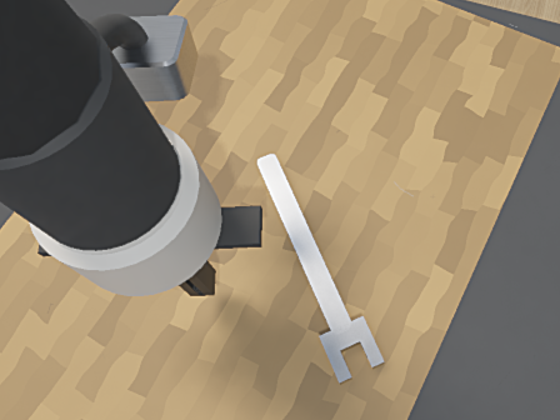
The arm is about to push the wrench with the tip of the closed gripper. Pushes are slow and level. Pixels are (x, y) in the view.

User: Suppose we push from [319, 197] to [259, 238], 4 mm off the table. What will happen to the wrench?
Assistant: It slides, and turns counterclockwise by about 25° (seen from above).
